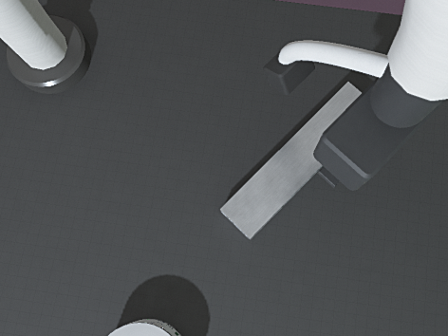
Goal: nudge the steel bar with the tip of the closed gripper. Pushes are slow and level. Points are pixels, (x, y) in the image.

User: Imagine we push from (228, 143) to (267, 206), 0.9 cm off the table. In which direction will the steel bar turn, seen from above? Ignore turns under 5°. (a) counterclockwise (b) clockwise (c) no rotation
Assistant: a
